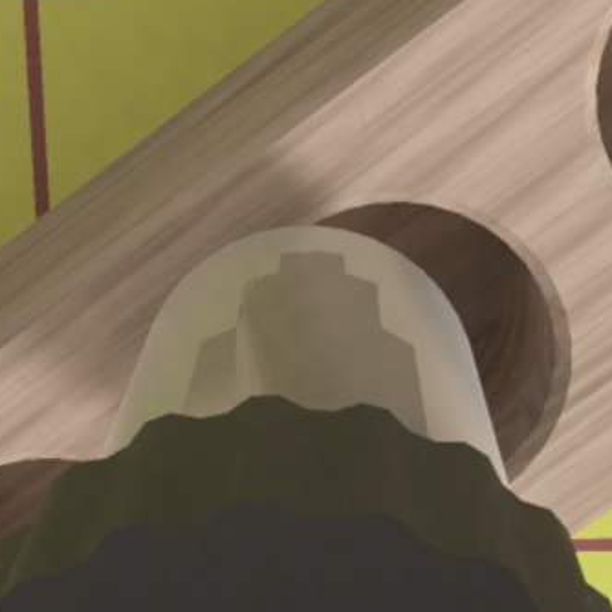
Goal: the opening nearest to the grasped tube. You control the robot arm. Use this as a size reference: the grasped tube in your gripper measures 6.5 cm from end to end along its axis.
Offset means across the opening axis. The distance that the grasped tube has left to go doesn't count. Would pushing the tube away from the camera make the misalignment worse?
No
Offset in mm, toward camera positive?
2.2 mm
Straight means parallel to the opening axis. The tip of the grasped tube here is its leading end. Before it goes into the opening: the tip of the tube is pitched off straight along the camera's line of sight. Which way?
Away from the lens
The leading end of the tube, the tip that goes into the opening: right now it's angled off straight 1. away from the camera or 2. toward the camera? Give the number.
1
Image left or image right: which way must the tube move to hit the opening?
Image right
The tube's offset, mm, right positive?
-8.1 mm
